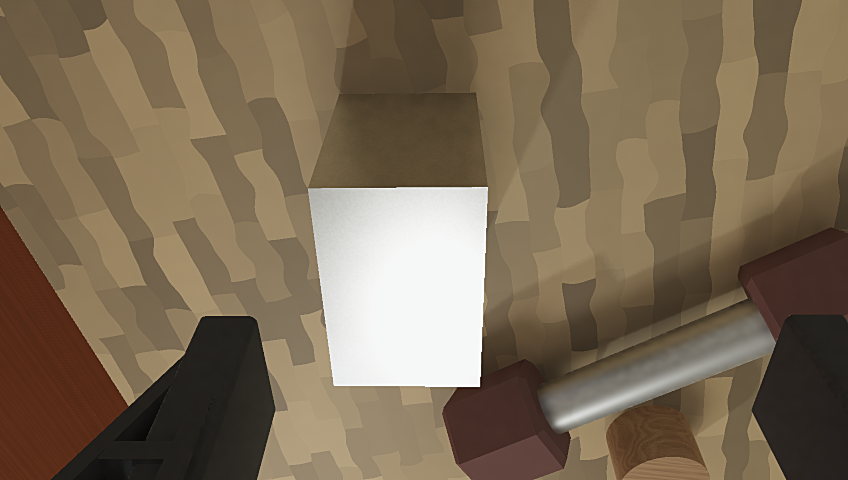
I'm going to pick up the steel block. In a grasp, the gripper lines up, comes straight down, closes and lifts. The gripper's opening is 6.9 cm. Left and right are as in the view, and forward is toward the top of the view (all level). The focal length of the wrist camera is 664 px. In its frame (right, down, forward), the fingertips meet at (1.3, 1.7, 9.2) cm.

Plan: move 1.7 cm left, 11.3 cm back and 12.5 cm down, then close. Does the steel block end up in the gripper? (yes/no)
no

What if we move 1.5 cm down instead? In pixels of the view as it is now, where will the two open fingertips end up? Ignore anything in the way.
(288, 297) and (726, 295)
